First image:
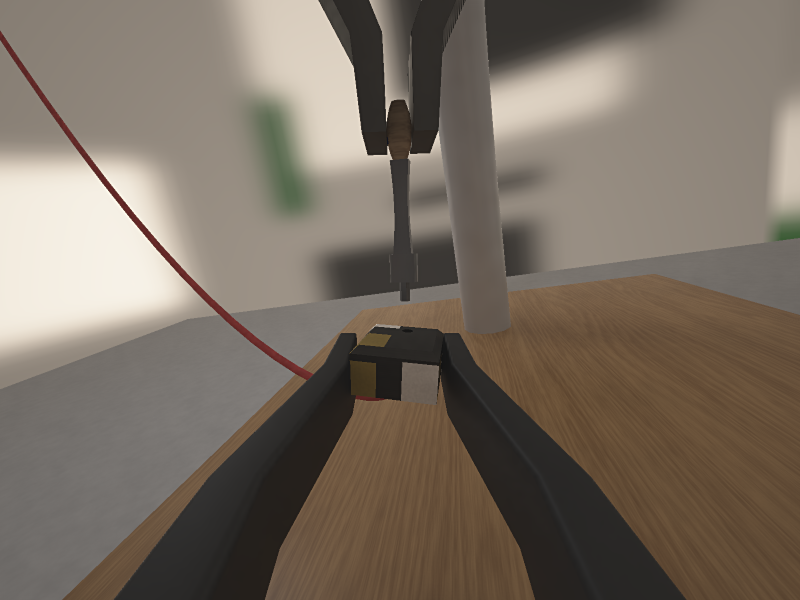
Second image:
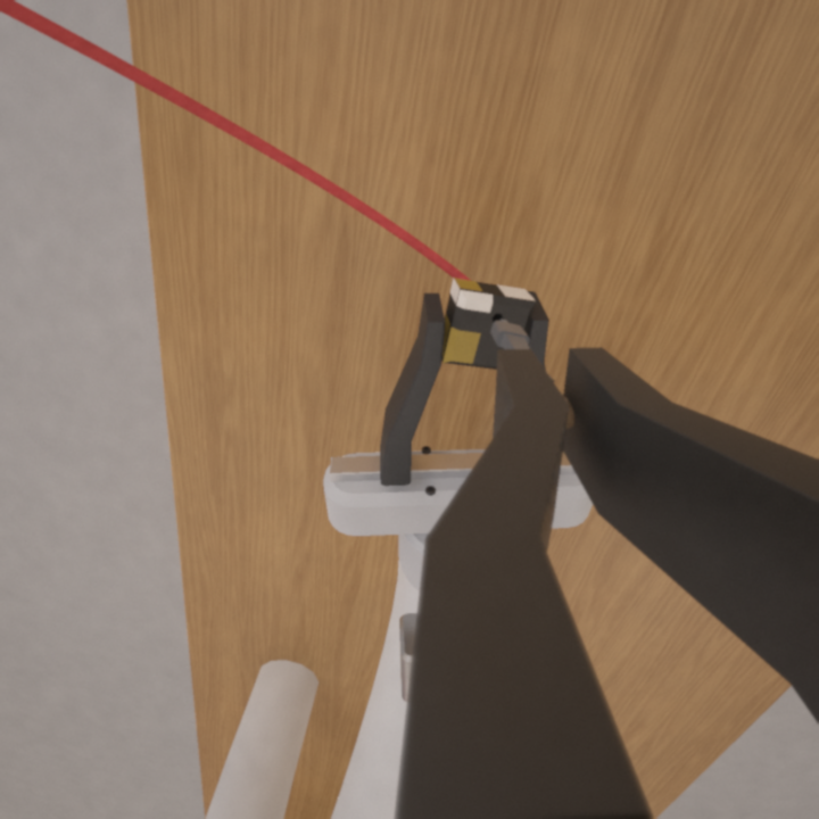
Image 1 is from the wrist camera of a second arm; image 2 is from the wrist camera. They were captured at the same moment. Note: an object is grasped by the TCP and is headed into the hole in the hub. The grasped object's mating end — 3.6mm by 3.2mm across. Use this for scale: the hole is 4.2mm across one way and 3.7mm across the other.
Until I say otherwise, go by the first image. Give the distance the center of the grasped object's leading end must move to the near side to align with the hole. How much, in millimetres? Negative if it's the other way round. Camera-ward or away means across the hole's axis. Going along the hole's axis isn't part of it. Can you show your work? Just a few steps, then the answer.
The first image: tip at [405, 300], hole at [407, 330]
The second image: tip at [502, 324], hole at [497, 318]
Let g be the gap along the axis, d the offset away from the first image's camera, and s the offset to the right in the first image
s ≈ -1.3 mm
In the first image it looks 10.5 mm out along the axis: 0.95 g + 0.31 d = 10.5
In the second image it looks 2.3 mm out along the axis: 0.44 g - 0.72 d + 0.54 s = 2.3
Solving: g = 10.3 mm, d = 2.2 mm
Answer: 2.2
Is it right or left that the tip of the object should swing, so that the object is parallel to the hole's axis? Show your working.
Tip at [405, 300]
50 mm back along its center line: [399, 152]
If it were straight, that would be at [410, 149]
The difference has a component of 11.1 px left
At about 3.04 px/mm, that's 11.1 / 3.04 = 3.7 mm
Its tail end leans asin(3.7 / 50) = 4° that way, so its tip points right
Answer: left
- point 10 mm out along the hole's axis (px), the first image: [408, 303]
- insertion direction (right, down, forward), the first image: [-0.03, 0.98, 0.22]
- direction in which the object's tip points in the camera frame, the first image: [0.04, 0.99, 0.14]
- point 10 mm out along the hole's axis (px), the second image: [505, 329]
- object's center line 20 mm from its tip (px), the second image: [515, 345]
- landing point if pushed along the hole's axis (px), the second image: [494, 312]
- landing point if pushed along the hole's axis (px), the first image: [404, 328]
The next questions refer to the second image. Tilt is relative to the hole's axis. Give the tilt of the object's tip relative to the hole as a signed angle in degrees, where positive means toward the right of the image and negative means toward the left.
+4°
